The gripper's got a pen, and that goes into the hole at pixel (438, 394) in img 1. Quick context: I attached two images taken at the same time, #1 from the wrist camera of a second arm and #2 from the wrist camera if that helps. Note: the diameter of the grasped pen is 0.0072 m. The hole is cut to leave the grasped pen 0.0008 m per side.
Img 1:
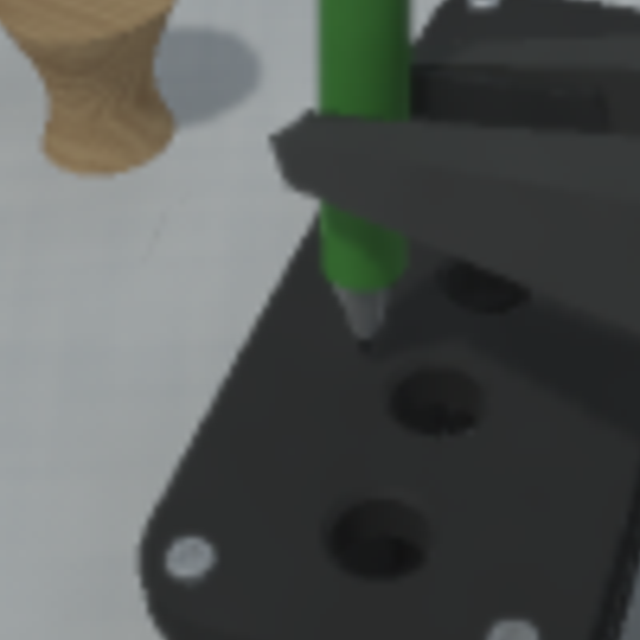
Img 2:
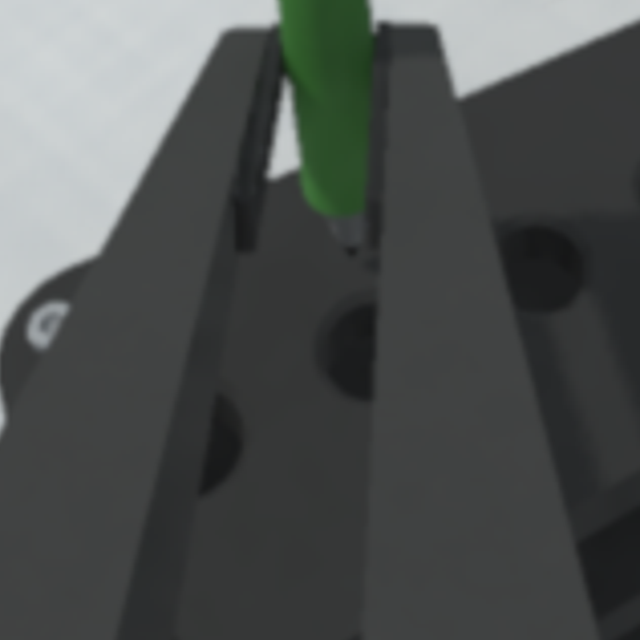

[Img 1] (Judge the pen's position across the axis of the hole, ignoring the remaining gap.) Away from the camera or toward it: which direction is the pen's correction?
Toward the camera.
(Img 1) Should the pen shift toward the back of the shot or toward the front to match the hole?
Toward the front
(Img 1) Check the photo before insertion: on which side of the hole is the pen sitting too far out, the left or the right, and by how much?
The left, 7 mm
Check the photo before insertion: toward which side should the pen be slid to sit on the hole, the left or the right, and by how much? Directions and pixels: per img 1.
The right, 7 mm
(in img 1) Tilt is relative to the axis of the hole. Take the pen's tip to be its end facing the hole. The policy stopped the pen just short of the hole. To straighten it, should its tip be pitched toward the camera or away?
Its tip should be pitched toward the camera.
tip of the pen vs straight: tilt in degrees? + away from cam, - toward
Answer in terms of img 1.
+3°
